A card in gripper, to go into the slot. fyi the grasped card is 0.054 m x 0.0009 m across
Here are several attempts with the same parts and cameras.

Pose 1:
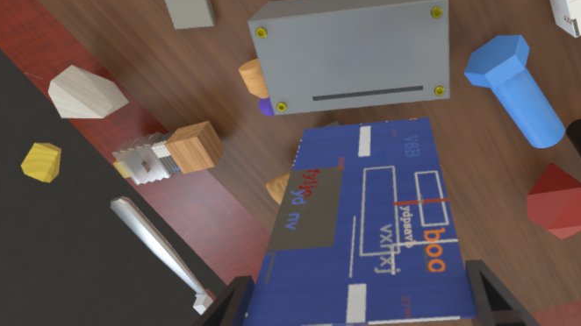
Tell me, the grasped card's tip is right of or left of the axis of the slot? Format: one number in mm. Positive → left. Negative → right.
0

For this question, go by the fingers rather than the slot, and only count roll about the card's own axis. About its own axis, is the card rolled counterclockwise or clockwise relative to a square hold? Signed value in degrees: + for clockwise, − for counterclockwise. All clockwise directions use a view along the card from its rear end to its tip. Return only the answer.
0

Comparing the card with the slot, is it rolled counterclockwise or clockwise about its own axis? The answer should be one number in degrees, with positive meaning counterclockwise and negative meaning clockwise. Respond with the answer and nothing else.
0
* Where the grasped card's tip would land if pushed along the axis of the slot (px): (367, 93)

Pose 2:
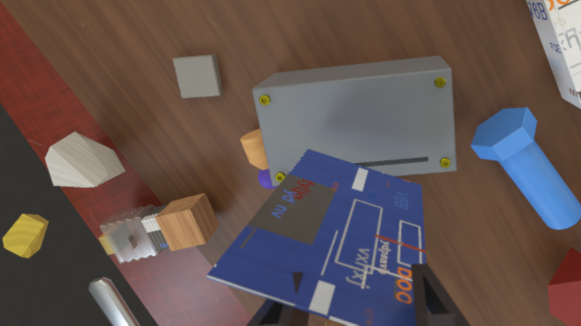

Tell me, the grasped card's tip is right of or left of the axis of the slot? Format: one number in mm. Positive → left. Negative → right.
3

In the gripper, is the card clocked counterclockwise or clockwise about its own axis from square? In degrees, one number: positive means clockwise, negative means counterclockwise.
23

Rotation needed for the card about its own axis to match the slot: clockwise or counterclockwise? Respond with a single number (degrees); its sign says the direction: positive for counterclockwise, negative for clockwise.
23
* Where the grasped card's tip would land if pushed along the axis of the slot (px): (365, 159)

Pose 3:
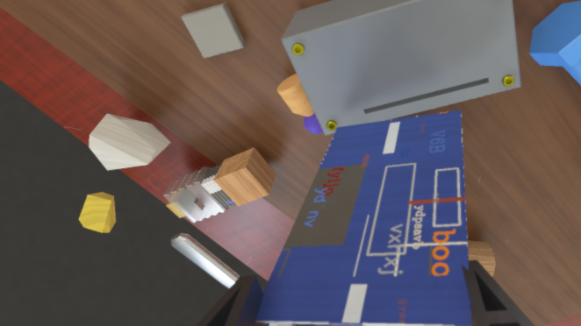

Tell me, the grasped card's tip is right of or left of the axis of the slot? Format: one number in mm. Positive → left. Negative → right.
14

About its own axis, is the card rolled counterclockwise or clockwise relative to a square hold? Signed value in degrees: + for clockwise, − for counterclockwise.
-9

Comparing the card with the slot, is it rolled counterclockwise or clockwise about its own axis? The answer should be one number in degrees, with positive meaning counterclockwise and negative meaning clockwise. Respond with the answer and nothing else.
-1
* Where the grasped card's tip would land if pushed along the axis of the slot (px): (395, 108)

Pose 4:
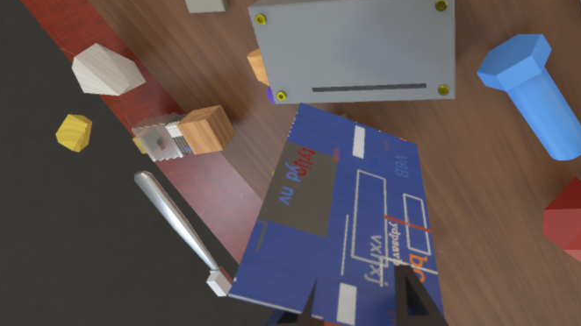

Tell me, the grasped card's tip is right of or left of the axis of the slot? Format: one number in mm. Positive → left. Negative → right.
-2

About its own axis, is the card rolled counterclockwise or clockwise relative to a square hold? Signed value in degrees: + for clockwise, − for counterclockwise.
30

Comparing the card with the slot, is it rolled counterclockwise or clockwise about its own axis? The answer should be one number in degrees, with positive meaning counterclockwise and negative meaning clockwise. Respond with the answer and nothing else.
-30
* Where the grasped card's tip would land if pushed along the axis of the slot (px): (368, 98)
